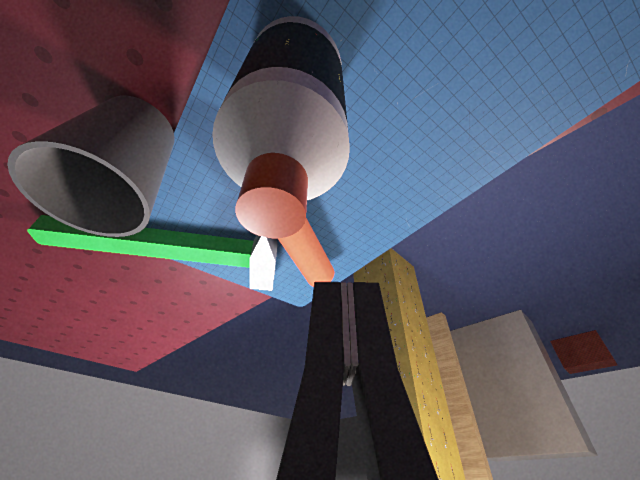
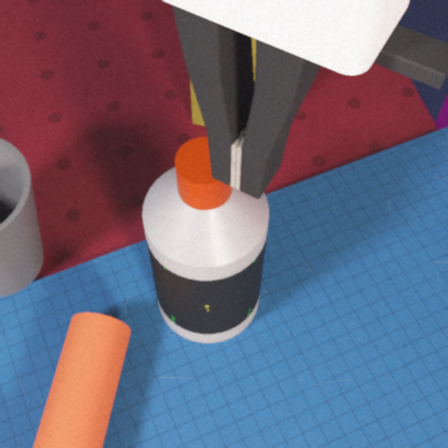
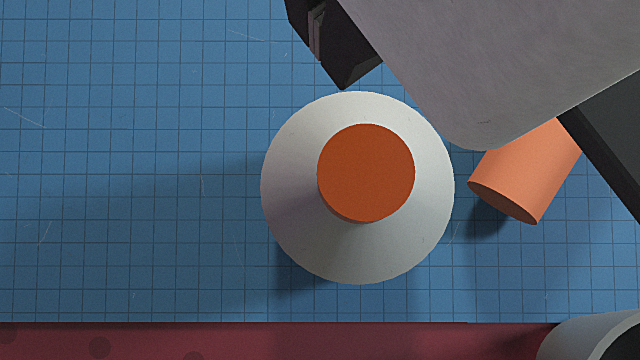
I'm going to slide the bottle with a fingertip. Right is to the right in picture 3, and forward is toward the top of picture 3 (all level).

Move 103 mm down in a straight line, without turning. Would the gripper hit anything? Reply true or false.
true
